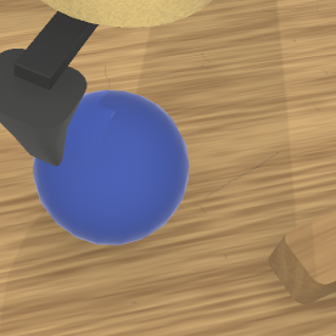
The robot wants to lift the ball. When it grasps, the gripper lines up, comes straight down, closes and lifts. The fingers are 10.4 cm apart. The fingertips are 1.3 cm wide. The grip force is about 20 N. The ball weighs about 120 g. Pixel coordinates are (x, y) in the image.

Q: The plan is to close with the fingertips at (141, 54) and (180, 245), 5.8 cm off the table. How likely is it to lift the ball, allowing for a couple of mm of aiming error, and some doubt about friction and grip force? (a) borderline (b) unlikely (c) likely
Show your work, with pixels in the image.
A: Way in: clear.
The fingers overlap it by 1.2 cm from their tips.
They meet a corner or a slope.
That's too steep for friction to hold.
Answer: b
